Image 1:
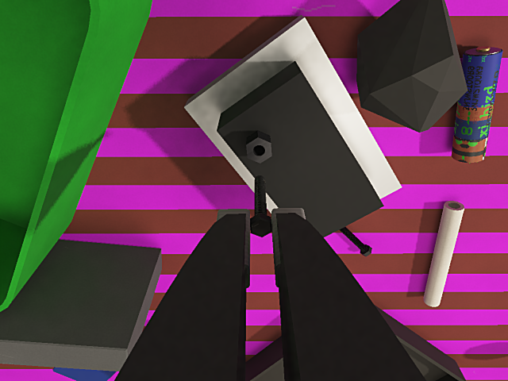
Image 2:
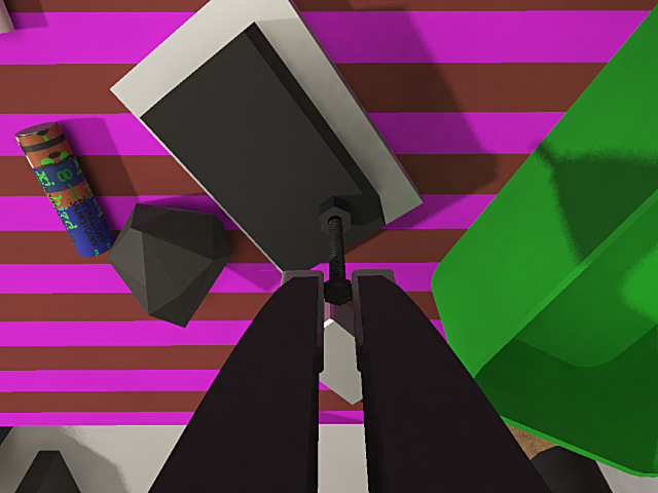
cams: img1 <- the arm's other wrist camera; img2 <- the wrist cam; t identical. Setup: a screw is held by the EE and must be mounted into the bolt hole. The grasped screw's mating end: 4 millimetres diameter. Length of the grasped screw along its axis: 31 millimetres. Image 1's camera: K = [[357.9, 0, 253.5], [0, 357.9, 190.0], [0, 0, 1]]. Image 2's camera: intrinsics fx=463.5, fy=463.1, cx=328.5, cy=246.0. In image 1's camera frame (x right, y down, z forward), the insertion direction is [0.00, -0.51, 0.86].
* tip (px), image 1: (259, 179)
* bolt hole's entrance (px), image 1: (259, 150)
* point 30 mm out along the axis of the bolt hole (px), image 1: (260, 190)
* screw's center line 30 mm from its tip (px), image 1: (261, 227)
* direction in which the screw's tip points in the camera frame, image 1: [0.00, -0.48, 0.88]
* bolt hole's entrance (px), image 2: (335, 222)
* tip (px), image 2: (335, 224)
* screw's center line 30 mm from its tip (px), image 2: (338, 293)
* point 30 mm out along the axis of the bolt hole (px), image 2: (337, 280)
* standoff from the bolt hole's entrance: 12 mm
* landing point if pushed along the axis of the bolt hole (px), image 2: (334, 204)
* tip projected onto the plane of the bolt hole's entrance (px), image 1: (259, 164)
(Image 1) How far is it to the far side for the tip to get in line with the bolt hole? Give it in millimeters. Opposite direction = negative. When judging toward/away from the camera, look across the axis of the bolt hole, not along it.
-6
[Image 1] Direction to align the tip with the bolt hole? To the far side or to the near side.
near side
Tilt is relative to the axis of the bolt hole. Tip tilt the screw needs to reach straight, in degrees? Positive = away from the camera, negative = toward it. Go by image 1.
-2°
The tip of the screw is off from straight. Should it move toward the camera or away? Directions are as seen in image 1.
toward
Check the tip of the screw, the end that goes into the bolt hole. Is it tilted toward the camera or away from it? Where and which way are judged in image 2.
Toward the camera
